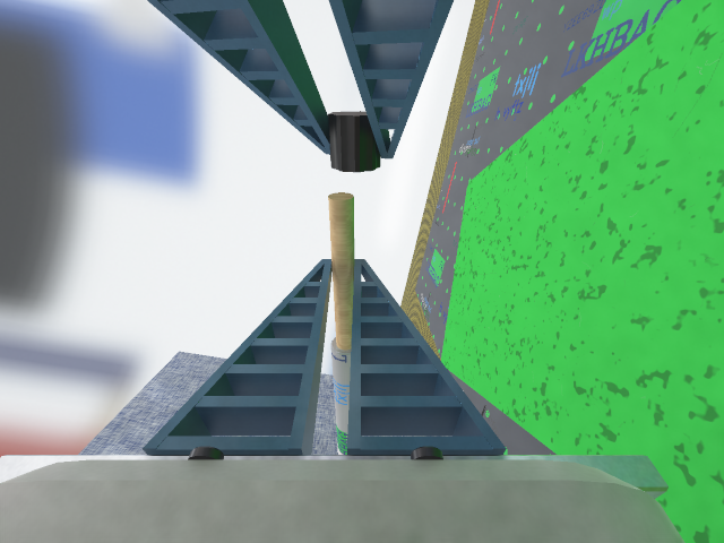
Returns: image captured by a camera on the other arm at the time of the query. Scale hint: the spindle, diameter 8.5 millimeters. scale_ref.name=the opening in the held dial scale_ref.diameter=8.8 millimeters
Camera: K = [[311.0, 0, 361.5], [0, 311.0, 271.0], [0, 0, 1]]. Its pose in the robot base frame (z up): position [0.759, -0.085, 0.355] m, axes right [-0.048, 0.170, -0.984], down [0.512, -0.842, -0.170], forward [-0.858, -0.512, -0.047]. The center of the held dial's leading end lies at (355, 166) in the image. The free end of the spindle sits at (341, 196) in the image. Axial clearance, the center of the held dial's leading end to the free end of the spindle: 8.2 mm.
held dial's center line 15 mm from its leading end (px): (355, 116)
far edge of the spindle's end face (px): (341, 192)
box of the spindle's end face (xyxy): [328, 192, 353, 200]
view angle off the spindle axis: 73 degrees
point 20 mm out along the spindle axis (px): (338, 130)
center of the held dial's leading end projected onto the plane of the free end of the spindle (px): (356, 191)
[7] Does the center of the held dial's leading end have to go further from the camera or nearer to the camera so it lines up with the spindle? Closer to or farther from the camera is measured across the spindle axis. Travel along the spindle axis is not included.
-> nearer
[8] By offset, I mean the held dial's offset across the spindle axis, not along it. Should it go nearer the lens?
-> Yes
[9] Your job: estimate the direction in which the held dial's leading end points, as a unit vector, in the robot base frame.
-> [-0.01, -0.99, -0.17]
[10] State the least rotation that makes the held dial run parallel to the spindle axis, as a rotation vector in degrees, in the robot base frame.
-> [0, 0, 1]
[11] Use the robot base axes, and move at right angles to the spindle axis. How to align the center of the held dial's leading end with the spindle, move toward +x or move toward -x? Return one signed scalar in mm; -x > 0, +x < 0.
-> -6.2
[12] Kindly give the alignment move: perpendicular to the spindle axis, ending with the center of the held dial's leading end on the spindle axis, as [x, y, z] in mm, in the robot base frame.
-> [6.2, -0.8, 4.5]
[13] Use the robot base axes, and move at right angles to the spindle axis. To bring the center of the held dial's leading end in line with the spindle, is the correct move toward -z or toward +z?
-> +z
